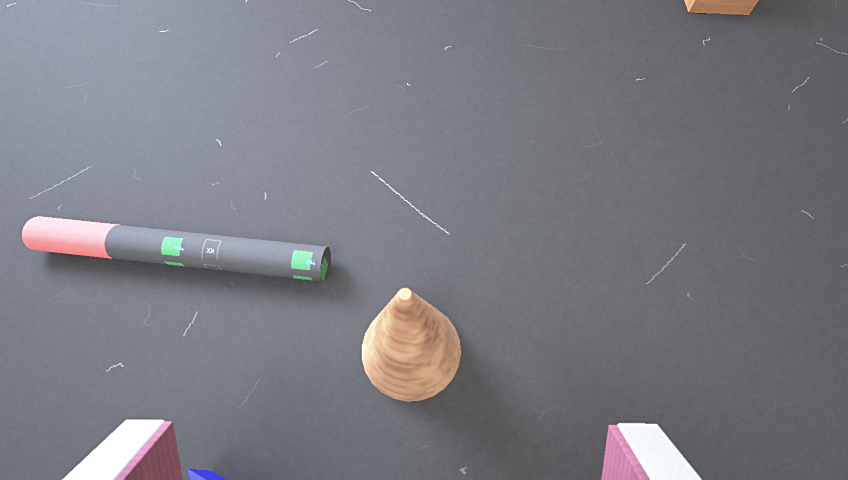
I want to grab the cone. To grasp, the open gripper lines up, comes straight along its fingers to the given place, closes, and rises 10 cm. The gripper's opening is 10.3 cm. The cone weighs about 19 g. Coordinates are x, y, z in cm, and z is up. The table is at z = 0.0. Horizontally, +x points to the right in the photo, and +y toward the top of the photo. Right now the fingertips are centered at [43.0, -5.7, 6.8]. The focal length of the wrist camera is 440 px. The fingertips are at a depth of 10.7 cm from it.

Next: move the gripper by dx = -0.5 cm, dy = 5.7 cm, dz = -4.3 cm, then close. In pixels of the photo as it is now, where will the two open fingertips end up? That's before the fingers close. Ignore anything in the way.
[261, 302] and [523, 304]

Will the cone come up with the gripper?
Yes
